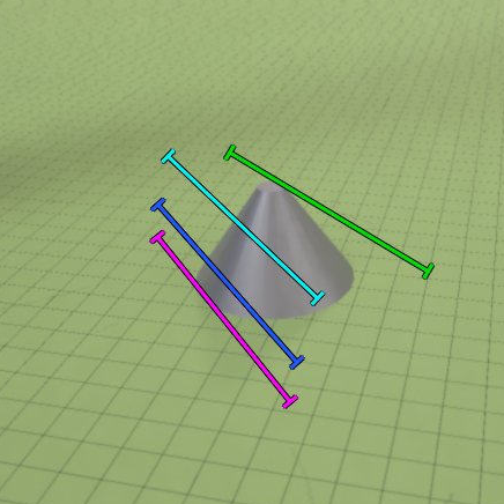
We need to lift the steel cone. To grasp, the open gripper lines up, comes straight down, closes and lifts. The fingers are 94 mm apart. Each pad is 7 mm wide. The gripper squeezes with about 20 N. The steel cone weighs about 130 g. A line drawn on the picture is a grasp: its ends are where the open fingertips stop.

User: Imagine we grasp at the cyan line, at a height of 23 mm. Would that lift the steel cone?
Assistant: No.
